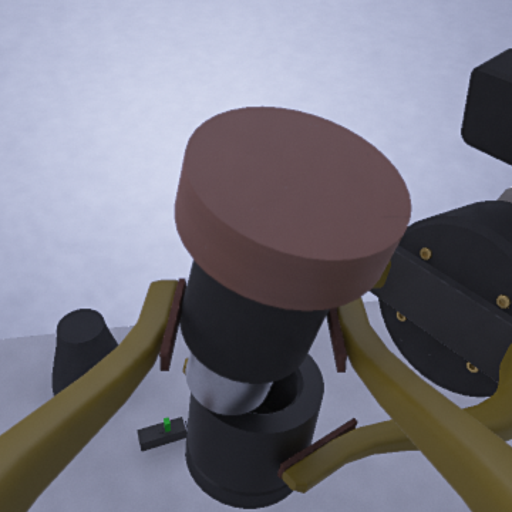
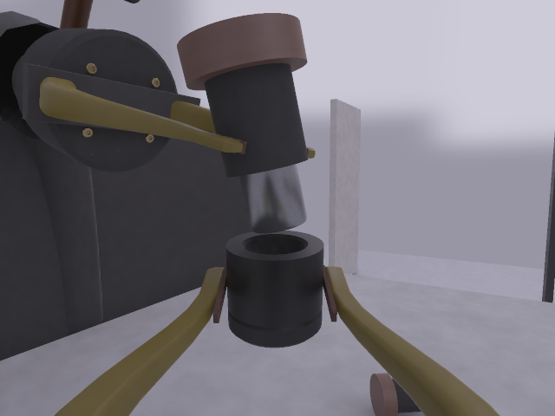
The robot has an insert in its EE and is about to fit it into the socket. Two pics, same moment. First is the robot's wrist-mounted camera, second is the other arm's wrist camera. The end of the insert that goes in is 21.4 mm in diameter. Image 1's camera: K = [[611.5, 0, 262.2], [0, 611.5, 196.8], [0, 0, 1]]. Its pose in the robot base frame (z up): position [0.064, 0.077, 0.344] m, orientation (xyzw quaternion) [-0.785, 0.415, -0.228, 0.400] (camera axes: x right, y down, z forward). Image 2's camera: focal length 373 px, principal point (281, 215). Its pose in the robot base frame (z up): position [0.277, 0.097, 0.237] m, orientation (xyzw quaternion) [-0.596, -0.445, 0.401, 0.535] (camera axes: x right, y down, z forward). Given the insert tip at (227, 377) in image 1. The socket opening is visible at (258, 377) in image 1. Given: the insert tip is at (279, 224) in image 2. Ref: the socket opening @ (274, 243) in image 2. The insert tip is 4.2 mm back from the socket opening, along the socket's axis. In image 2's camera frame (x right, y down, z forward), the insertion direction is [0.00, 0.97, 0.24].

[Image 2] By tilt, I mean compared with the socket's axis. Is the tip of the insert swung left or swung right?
It's swung right.
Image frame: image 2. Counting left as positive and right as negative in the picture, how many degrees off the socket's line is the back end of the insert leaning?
12°
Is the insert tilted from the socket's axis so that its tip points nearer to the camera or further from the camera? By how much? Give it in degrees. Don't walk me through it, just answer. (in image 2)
Nearer, 2°
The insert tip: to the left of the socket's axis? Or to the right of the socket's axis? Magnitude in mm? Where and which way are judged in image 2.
Right, 1.8 mm
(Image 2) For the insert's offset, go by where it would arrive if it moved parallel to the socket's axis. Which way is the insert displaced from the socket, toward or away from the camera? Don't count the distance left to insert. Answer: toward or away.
away
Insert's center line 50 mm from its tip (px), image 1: (277, 238)
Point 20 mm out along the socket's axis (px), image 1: (268, 319)
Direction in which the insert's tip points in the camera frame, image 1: [-0.23, 0.74, 0.63]
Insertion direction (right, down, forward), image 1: [-0.13, 0.86, 0.50]
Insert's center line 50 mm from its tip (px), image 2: (250, 88)
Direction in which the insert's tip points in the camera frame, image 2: [0.20, 0.96, 0.20]
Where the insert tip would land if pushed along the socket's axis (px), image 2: (279, 235)
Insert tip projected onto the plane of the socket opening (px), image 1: (225, 389)
